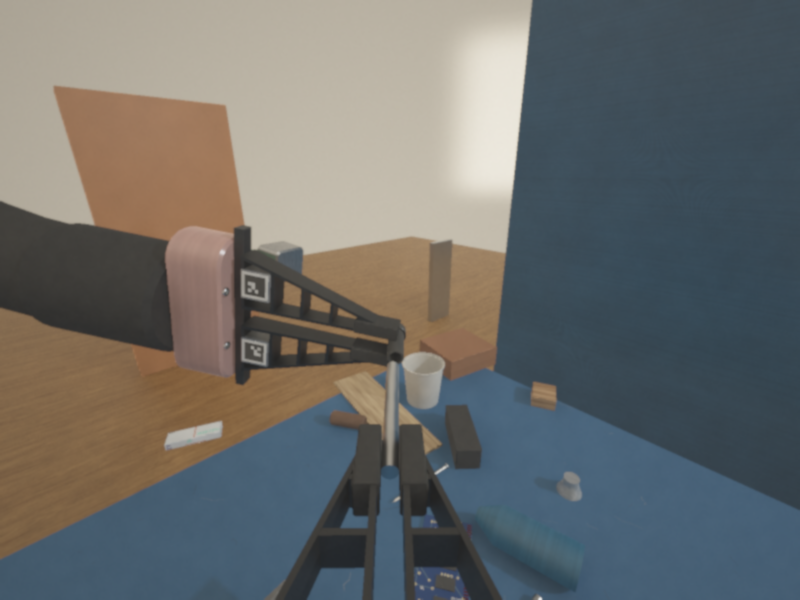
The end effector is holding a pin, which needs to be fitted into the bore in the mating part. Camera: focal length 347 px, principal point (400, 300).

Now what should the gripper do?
Shift the pin 0.0012 m right and 0.0036 m farther from the camera. Then guide it straight in.
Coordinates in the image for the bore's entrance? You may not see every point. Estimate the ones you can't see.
(395, 357)
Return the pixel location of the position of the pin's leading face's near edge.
(392, 361)
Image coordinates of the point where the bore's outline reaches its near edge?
(395, 352)
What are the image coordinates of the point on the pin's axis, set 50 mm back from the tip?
(390, 439)
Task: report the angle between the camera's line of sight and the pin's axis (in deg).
31 degrees
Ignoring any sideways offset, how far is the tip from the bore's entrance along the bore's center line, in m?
0.0149 m
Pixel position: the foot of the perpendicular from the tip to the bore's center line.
(395, 373)
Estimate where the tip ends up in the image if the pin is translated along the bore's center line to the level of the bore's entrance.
(393, 351)
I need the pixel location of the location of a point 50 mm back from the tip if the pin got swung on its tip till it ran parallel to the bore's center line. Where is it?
(389, 441)
